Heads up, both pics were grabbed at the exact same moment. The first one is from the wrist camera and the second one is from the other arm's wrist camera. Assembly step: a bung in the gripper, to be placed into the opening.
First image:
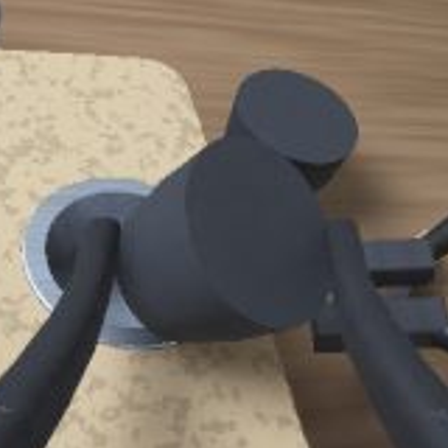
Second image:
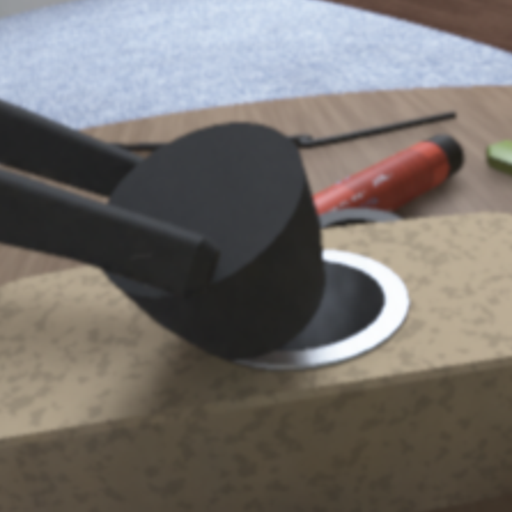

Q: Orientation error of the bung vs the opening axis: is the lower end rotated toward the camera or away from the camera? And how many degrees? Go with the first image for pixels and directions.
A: away, 5°

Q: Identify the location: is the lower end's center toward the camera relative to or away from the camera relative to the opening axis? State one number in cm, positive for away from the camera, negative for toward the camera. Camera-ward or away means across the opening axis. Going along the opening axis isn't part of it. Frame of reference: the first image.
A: -0.46

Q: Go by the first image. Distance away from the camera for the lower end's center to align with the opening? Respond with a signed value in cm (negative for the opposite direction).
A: 0.46

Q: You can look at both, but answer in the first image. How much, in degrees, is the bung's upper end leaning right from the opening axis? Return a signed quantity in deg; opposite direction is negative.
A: 26

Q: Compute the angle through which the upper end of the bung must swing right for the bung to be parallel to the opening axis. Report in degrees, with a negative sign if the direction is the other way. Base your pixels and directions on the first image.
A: -26

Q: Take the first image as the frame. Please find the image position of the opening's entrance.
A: (129, 256)

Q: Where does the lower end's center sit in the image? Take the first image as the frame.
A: (172, 273)

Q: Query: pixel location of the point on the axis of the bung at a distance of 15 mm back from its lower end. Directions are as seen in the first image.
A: (226, 247)

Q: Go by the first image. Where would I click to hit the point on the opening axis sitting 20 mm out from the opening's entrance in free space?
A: (155, 188)

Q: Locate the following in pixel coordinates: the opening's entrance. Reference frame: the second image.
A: (299, 300)

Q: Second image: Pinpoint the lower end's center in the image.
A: (252, 293)

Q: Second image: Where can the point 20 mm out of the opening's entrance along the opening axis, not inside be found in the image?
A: (290, 200)

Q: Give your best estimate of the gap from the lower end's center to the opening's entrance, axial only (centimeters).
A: 0.59 cm

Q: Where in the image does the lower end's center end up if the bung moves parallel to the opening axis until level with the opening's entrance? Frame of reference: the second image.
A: (256, 322)

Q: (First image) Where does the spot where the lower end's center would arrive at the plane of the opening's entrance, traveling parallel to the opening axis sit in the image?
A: (164, 291)

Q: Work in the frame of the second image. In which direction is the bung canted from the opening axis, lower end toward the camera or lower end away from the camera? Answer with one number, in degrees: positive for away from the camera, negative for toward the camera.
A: 22

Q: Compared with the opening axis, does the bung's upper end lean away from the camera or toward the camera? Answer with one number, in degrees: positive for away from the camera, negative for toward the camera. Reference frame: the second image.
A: -22
